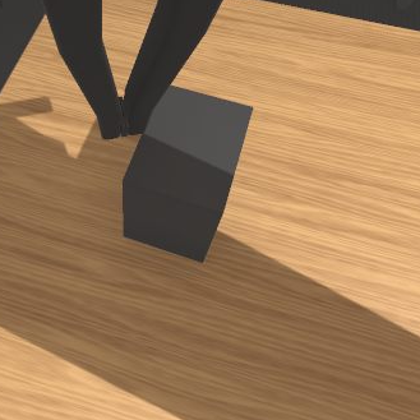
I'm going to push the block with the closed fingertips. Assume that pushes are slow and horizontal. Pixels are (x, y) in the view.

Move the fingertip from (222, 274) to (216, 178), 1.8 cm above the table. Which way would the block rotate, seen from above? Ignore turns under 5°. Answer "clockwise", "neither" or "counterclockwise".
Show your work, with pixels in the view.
In the view, it goes mostly up.
The center of mass is at (183, 176). Projected to the push's height, it's at (180, 190).
The push's line passes right of the center of mass.
Pushing up, right of the center of mass, turns it counterclockwise.
Answer: counterclockwise
